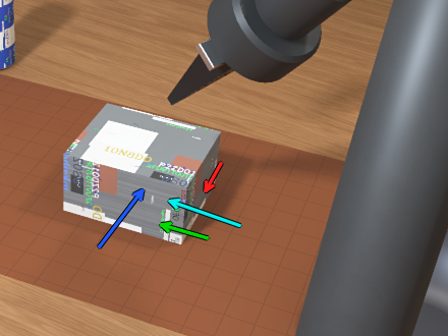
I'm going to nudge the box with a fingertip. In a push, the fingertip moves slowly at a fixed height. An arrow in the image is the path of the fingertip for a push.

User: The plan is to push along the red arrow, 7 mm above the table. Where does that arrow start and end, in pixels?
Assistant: From [221, 163] to [205, 190]

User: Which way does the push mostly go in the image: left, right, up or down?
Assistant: down

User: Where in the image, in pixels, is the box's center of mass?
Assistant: [142, 170]

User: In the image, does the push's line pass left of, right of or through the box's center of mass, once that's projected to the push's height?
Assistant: Right of it

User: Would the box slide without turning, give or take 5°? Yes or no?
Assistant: No
